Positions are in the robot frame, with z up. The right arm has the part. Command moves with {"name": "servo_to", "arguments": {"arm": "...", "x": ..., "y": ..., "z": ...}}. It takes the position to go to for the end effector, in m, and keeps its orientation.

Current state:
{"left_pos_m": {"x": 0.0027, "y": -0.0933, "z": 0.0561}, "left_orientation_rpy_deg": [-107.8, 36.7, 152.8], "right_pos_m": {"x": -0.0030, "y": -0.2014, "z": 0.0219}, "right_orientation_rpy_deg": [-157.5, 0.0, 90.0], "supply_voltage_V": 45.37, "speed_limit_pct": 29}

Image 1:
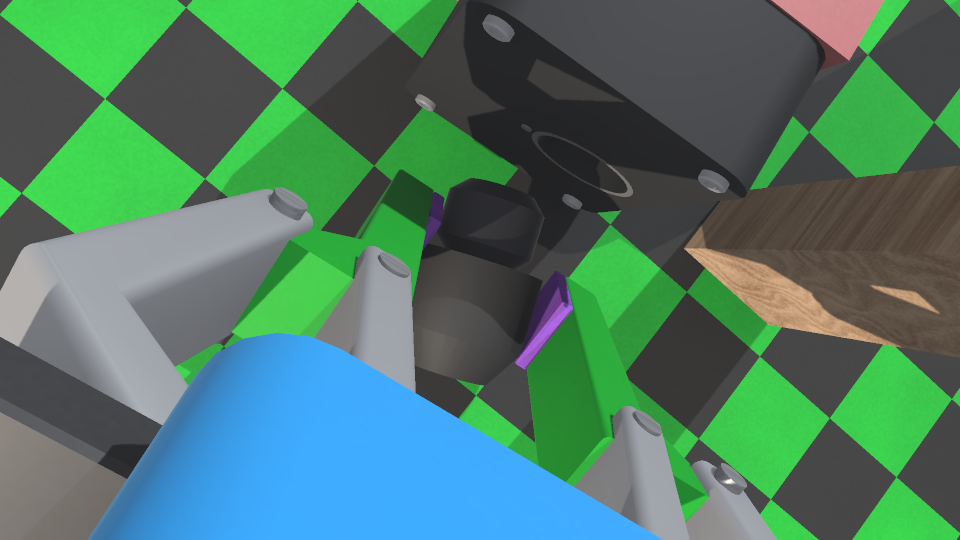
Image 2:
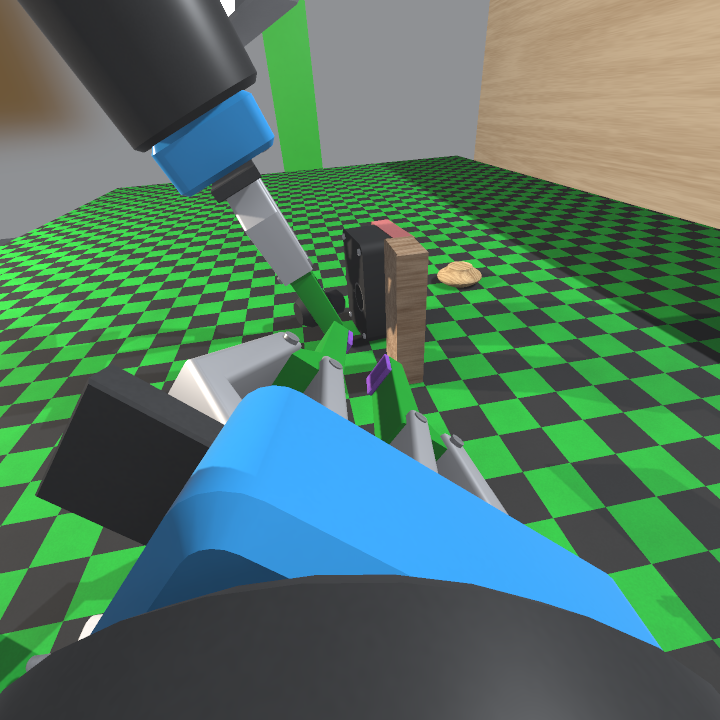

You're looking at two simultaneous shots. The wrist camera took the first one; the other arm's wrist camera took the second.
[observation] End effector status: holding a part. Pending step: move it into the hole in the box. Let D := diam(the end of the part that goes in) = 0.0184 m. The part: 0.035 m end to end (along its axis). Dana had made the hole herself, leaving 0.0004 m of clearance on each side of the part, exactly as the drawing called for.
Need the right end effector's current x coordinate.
-0.0030
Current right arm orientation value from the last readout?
[-157.5, 0.0, 90.0]
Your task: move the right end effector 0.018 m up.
{"name": "servo_to", "arguments": {"arm": "right", "x": -0.0030, "y": -0.2014, "z": 0.0399}}
